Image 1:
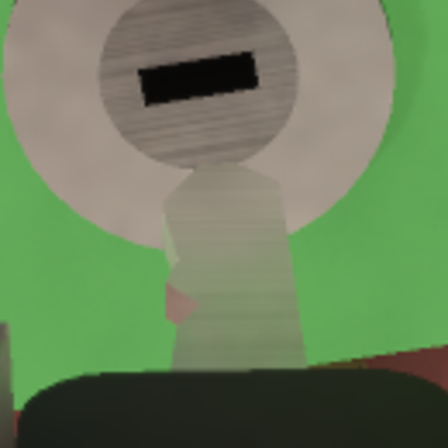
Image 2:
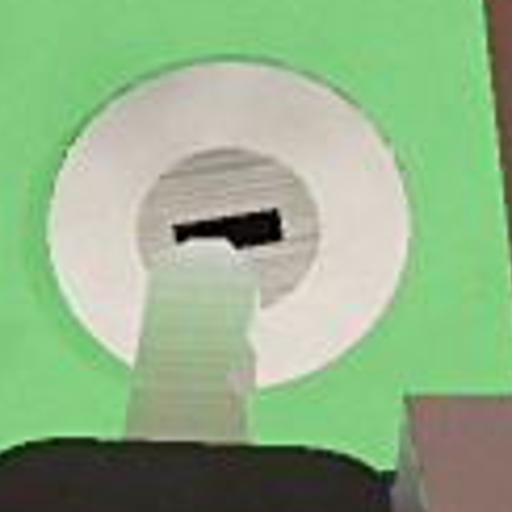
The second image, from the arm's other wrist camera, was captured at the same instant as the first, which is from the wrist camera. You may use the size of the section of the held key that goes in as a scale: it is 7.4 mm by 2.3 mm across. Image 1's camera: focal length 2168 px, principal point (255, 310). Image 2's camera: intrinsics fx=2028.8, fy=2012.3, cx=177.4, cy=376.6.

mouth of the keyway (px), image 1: (198, 78)
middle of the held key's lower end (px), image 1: (218, 179)
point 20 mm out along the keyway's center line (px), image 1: (189, 207)
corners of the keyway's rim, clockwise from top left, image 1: (137, 69), (252, 50), (259, 87), (145, 106)
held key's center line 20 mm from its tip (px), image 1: (231, 326)
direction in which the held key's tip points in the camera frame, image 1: [-0.05, -0.46, 0.89]
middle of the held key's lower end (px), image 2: (209, 254)
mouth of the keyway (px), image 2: (228, 233)
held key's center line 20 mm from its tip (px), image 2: (194, 398)
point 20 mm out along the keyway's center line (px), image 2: (234, 360)
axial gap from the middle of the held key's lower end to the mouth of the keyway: 9.9 mm
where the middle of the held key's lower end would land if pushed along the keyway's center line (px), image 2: (208, 197)
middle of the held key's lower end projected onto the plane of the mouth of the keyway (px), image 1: (220, 118)
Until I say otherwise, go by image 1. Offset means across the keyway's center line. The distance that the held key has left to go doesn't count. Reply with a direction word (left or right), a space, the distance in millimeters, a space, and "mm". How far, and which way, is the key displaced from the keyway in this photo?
right 1.6 mm
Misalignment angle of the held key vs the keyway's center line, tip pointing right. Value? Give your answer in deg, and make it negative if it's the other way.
-3
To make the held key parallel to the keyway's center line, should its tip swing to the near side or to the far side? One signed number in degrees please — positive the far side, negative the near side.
-1
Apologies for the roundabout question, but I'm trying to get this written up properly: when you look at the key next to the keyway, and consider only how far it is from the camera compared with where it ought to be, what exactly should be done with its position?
Move it closer to the camera
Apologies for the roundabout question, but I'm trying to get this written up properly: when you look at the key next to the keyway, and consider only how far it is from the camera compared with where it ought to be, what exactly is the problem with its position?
It's too far from the camera
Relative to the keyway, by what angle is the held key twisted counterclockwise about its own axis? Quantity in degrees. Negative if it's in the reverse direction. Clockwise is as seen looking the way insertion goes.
-11
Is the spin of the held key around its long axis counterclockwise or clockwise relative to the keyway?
clockwise
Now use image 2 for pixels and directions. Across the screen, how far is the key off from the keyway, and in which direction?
1.4 mm to the left
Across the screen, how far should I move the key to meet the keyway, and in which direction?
1.4 mm to the right
